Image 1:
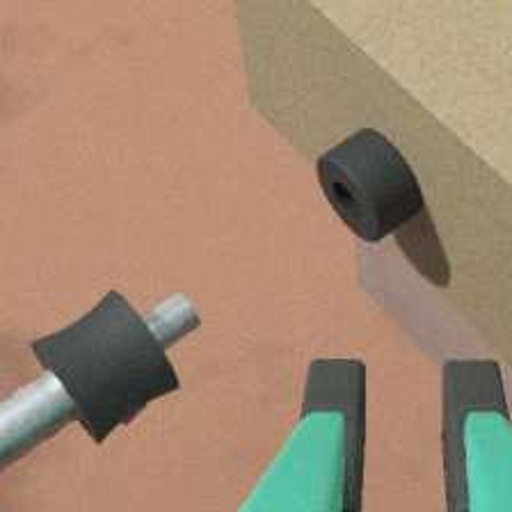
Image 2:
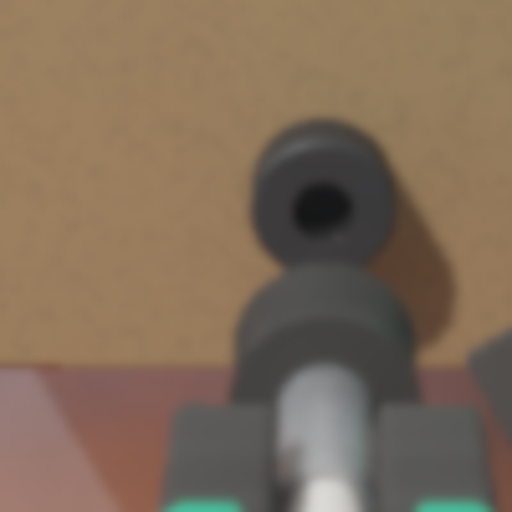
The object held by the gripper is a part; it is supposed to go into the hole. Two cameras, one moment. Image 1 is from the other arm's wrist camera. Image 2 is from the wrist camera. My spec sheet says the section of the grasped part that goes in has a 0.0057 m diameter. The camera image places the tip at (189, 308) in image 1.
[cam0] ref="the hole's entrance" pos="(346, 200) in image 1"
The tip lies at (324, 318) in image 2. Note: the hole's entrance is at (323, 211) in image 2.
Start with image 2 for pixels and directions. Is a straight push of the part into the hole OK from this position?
Yes. It's lined up and straight, so push it straight in.
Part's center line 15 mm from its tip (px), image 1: (96, 372)
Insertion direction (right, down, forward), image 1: [0.76, -0.51, 0.41]
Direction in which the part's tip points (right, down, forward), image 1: [0.76, -0.51, 0.41]
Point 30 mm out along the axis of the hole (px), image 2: (324, 323)
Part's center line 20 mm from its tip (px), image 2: (325, 410)
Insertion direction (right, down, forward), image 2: [-0.02, -0.25, 0.97]
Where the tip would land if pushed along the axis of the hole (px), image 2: (323, 214)
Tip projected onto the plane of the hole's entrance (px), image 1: (346, 201)

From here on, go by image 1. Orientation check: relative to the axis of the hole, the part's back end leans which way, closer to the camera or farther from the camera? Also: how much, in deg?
0°
